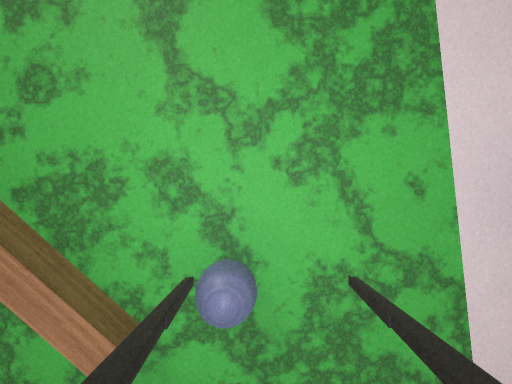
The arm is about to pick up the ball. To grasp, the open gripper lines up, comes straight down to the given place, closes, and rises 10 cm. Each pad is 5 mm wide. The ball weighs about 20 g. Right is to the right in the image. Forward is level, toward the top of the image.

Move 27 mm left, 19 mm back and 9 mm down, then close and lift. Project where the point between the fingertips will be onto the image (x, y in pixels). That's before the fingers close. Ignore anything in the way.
(227, 303)

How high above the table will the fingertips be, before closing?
23 mm

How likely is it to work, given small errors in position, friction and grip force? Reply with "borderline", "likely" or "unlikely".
likely

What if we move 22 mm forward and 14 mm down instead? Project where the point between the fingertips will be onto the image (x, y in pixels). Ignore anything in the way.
(269, 236)

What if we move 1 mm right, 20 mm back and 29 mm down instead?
(269, 288)

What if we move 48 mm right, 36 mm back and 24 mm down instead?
(334, 312)

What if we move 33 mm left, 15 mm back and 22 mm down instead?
(221, 286)

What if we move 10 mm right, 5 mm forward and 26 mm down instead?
(281, 255)
